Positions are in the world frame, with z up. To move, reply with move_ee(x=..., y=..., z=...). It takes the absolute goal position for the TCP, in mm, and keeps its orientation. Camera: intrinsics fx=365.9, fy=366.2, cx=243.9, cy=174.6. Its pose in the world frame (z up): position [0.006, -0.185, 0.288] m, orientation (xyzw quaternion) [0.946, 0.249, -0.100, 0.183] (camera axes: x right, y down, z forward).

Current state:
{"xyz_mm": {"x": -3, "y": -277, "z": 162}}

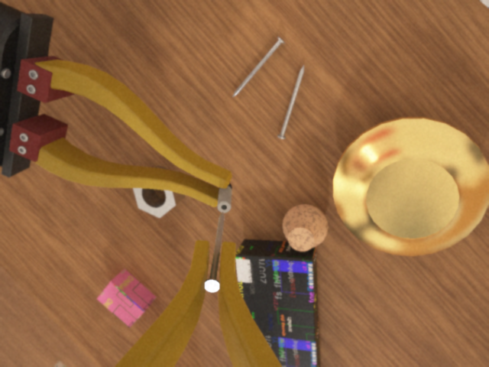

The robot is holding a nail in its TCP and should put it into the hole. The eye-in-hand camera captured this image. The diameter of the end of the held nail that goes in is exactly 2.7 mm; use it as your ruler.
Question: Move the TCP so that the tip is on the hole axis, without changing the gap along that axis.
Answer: move_ee(x=-1, y=-281, z=161)
